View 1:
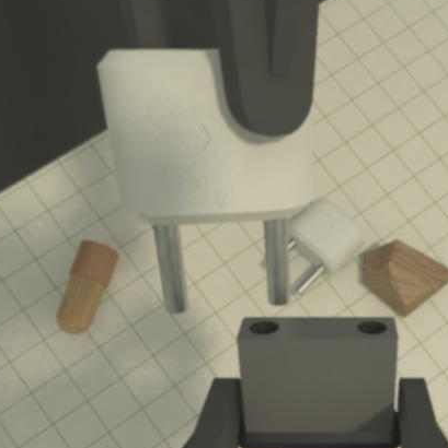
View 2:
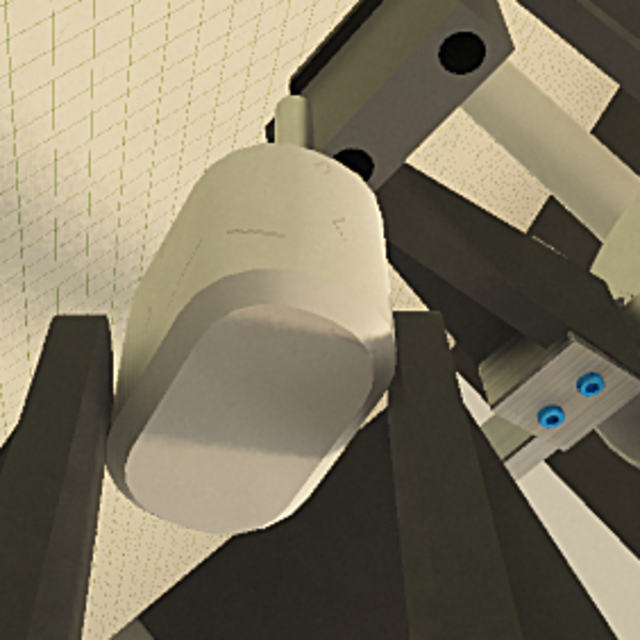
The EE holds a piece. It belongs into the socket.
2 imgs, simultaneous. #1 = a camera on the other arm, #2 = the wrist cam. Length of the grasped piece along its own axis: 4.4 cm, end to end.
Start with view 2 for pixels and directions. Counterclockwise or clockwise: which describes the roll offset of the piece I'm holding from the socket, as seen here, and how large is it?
Counterclockwise, 11°.
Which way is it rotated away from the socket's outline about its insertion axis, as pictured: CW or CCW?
CCW
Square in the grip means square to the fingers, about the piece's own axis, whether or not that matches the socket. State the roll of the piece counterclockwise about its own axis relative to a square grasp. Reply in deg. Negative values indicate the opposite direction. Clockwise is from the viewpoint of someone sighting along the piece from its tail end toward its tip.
-28
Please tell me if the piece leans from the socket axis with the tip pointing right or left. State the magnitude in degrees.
0°
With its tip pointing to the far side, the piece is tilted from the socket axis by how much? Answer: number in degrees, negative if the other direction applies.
0
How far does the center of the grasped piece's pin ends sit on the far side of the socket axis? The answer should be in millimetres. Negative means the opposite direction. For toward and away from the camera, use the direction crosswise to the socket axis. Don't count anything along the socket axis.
+7
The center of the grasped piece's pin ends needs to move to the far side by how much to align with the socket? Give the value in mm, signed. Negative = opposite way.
-7
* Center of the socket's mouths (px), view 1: x=318, y=327
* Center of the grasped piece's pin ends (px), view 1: x=229, y=307
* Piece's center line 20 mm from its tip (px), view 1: x=219, y=201
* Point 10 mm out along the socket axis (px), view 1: x=317, y=274
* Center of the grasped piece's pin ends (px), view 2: x=256, y=173
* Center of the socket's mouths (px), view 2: x=405, y=112
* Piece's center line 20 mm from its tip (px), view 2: x=252, y=272
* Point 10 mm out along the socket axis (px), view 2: x=413, y=156
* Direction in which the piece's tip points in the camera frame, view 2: [-0.01, -0.56, 0.83]
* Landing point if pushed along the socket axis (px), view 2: x=256, y=172
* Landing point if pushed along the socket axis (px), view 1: x=229, y=307
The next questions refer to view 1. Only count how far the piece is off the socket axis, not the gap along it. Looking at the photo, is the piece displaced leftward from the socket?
Yes
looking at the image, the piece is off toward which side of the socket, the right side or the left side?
the left side
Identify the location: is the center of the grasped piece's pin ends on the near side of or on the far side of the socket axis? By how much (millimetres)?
10 mm to the far side
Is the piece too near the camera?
No
